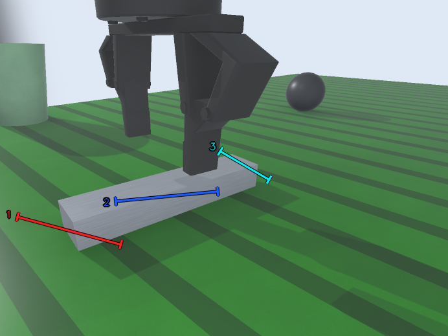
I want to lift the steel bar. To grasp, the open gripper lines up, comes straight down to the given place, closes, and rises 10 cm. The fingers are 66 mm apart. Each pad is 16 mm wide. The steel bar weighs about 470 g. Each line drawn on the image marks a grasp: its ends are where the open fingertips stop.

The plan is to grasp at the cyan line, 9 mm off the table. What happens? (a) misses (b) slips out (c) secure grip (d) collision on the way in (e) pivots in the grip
b
